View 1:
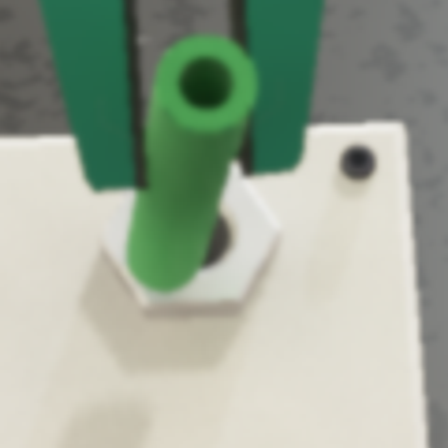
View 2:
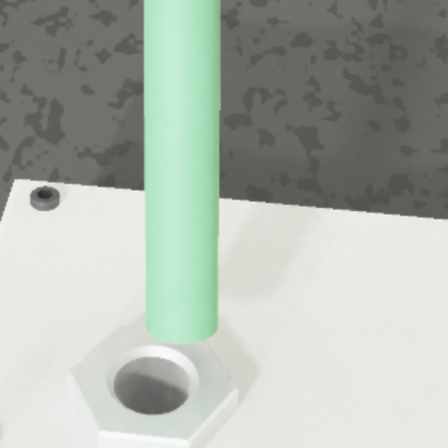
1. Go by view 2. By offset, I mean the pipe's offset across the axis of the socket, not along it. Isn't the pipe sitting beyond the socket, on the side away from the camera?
Yes

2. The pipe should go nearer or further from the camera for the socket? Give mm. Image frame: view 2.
Nearer, 5 mm.

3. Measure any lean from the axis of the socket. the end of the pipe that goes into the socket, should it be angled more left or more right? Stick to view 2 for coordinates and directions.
left

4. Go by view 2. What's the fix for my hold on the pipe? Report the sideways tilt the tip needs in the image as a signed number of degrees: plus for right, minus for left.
-3°

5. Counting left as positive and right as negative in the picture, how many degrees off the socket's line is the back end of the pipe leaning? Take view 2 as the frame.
3°

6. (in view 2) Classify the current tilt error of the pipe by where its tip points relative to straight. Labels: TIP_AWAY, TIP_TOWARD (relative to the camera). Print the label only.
TIP_TOWARD

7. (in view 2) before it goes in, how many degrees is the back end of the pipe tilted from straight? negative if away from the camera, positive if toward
-16°

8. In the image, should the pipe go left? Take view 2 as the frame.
Yes
